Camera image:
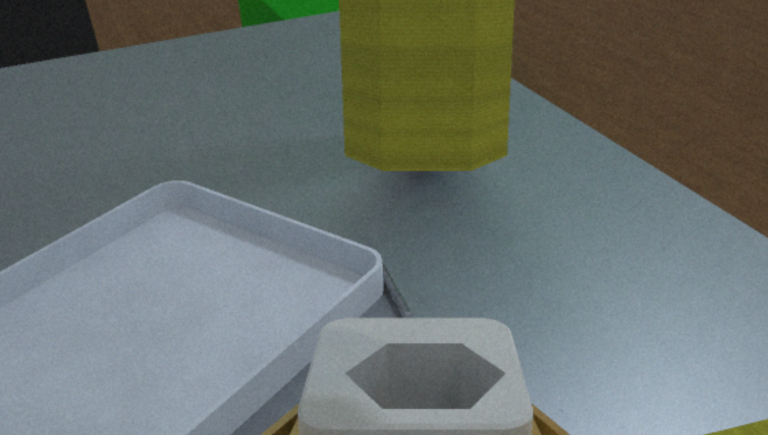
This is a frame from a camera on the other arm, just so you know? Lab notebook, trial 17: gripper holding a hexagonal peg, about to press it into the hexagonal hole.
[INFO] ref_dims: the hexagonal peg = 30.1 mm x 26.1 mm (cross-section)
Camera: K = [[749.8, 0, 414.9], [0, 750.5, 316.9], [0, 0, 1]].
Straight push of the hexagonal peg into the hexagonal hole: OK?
Yes. It's lined up and straight, so guide it straight in.
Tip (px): (426, 155)
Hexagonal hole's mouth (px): (425, 373)
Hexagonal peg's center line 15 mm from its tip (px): (426, 71)
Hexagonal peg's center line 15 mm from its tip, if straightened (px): (426, 71)
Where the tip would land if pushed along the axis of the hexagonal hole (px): (424, 373)
